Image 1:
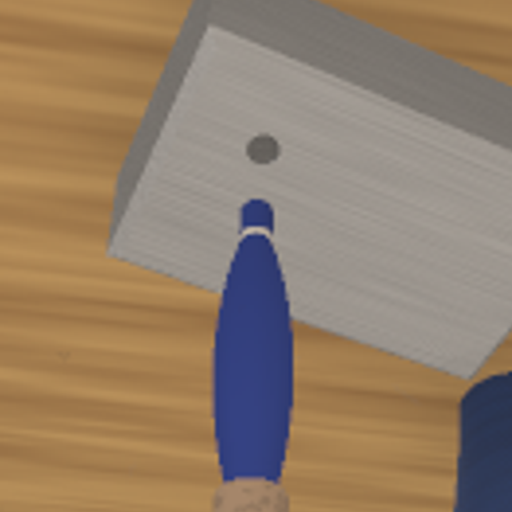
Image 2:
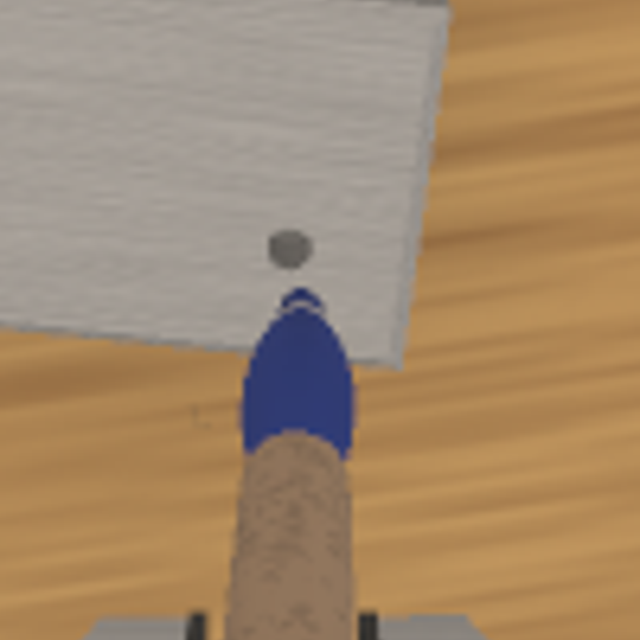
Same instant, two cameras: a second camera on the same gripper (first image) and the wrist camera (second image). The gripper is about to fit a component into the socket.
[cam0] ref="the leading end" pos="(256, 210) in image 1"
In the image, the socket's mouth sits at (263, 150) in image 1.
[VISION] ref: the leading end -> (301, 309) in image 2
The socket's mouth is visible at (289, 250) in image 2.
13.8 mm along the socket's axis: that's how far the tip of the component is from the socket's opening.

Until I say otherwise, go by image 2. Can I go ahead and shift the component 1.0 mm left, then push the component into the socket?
No. Swing the component's rear end 8° away from the camera, pivoting on its leading end. Then make that move, and guide it straight in.
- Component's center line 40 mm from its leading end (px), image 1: (251, 486)
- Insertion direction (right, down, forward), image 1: [0.00, -0.72, 0.69]
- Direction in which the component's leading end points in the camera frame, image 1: [0.02, -0.81, 0.58]
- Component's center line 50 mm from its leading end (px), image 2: (293, 537)
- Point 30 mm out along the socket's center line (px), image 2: (292, 395)
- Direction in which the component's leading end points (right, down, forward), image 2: [0.02, -0.07, 1.00]
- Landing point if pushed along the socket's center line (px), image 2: (299, 249)
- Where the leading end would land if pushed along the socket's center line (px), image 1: (255, 149)
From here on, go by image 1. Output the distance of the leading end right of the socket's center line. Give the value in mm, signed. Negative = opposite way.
-1.0
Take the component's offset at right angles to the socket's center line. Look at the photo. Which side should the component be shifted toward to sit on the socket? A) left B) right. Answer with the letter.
B
